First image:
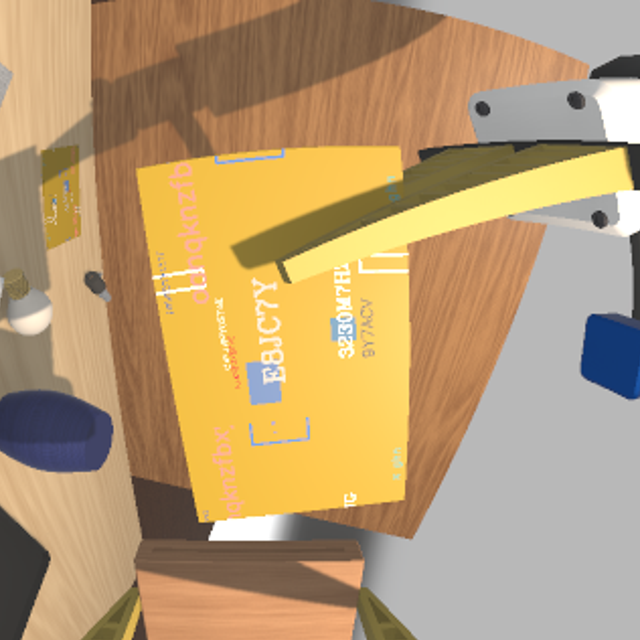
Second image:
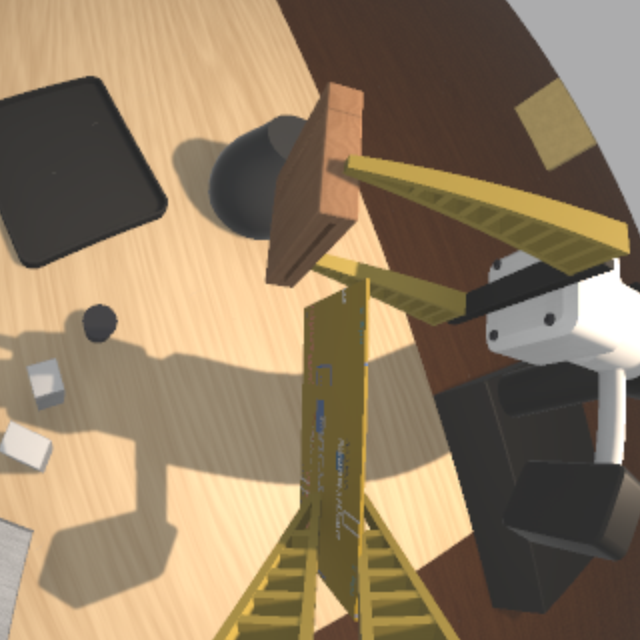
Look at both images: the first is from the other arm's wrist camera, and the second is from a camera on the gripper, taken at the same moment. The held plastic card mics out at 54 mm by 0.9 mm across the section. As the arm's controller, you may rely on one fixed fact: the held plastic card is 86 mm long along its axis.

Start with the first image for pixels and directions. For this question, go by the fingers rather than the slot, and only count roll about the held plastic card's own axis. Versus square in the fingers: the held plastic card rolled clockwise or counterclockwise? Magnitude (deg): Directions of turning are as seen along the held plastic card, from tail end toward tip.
20 degrees clockwise
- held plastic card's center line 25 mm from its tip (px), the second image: (329, 381)

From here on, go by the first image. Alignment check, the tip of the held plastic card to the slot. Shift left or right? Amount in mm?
14.2 mm left

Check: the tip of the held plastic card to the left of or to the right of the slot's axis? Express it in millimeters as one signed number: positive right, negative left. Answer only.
14.2
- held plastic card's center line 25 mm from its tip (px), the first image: (296, 422)

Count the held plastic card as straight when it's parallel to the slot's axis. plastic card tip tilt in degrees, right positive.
6
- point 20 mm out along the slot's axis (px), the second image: (298, 316)

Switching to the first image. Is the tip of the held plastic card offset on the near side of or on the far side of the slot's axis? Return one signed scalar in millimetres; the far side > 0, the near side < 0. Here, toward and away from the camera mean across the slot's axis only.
-4.7
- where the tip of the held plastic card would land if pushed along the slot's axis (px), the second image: (334, 245)
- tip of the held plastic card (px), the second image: (331, 295)
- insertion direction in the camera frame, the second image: [0.07, -0.99, 0.13]
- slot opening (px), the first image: (249, 550)
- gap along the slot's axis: 15.9 mm
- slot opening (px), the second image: (303, 257)
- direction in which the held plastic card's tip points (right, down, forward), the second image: [0.02, -1.00, -0.01]
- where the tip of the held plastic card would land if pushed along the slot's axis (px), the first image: (299, 561)
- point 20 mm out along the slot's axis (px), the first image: (249, 487)

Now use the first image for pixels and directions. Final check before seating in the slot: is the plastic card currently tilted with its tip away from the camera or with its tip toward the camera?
It is tilted with its tip 5° away from the camera.
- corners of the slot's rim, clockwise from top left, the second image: (328, 223), (335, 224), (284, 282), (279, 281)
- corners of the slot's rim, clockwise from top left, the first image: (155, 548), (342, 548), (343, 551), (154, 551)
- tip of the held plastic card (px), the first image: (303, 511)
